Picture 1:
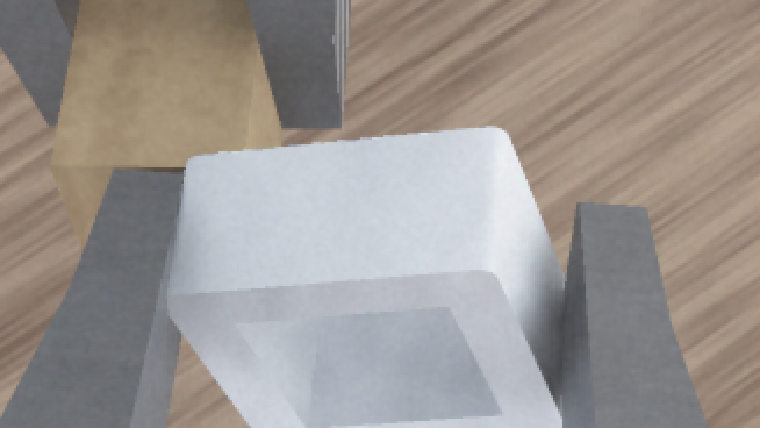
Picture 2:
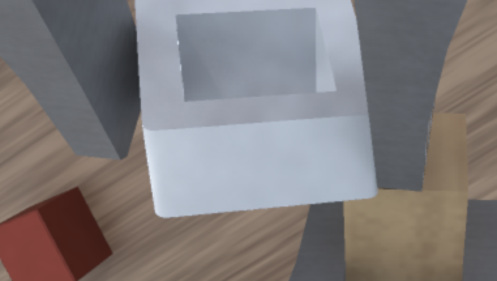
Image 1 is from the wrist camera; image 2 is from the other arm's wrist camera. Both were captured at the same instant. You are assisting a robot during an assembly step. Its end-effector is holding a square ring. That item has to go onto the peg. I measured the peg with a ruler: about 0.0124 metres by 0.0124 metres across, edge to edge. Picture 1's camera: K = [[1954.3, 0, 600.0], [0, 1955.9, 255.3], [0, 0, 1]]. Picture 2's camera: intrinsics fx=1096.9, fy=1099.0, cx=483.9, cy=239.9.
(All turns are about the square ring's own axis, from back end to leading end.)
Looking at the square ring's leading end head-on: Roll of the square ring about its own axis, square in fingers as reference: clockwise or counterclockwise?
Clockwise

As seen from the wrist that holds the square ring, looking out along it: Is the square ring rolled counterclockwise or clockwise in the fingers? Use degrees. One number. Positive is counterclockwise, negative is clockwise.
19

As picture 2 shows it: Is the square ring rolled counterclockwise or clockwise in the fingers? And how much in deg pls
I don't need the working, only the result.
19 deg counterclockwise
